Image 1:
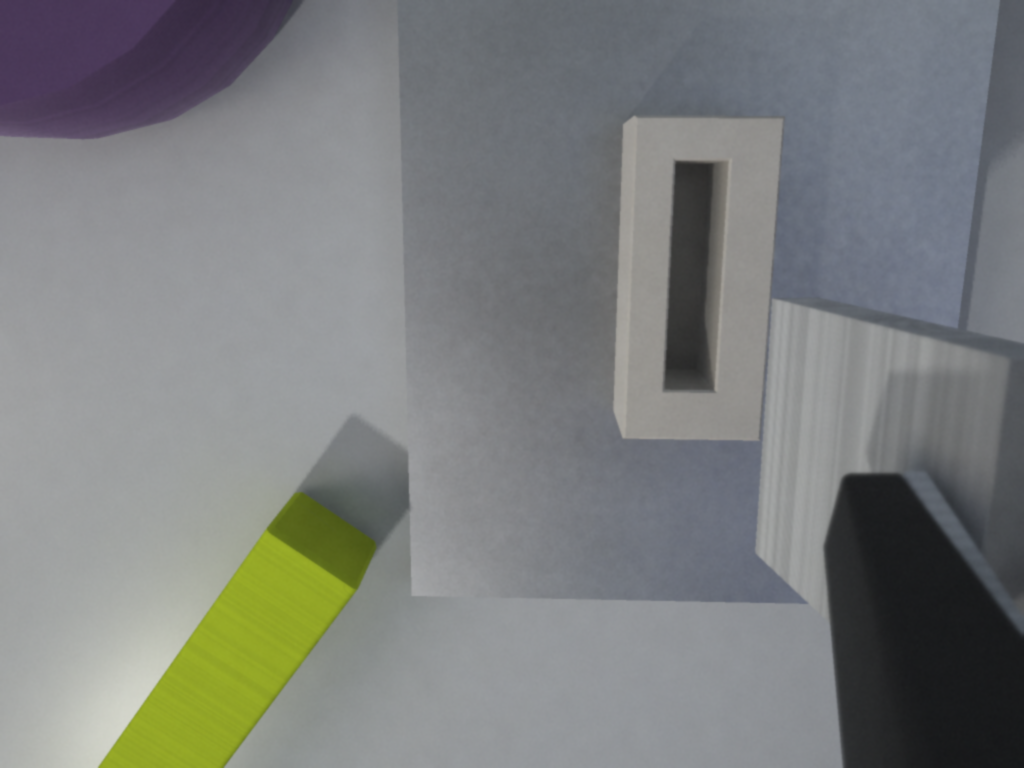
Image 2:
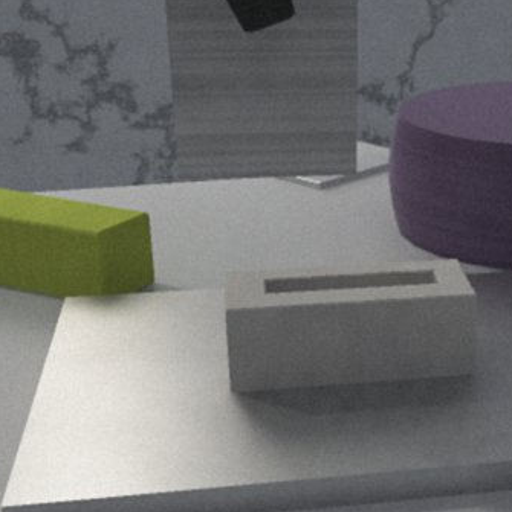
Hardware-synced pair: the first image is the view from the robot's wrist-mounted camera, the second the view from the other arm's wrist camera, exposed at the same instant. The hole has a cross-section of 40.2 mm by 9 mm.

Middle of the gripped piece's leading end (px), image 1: x=785, y=428
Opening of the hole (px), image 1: x=696, y=279
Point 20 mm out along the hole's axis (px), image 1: x=719, y=293
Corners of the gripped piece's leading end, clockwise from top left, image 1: x=771, y=298, x=817, y=297, x=798, y=549, x=754, y=552
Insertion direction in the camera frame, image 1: [0.03, -0.23, 0.97]
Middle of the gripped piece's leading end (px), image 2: x=268, y=171
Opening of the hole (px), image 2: x=352, y=281
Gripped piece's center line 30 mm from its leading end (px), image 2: x=263, y=40
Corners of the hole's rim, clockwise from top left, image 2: x=265, y=279, x=433, y=269, x=439, y=282, x=266, y=293
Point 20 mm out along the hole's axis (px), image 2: x=349, y=200
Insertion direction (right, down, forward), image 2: [-0.02, 0.94, 0.35]
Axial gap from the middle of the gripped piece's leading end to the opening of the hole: 30.1 mm
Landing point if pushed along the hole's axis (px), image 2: x=274, y=298
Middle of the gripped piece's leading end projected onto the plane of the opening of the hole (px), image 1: x=737, y=381
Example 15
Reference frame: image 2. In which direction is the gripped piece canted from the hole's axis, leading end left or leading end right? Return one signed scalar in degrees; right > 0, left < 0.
-1
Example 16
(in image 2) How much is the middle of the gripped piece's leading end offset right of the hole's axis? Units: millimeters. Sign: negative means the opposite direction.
-17.9
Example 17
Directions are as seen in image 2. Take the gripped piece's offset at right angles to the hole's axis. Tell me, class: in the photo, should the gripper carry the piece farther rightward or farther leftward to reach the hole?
It should carry it farther rightward.
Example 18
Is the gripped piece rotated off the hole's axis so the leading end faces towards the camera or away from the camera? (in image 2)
Away
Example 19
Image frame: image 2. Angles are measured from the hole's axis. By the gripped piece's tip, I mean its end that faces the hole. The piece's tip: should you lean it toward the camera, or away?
toward
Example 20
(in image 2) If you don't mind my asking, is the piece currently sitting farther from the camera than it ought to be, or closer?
closer
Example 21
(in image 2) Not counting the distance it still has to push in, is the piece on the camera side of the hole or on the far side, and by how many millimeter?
On the camera side, 9.4 mm.
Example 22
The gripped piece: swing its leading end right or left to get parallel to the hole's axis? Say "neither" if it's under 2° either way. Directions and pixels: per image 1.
Right
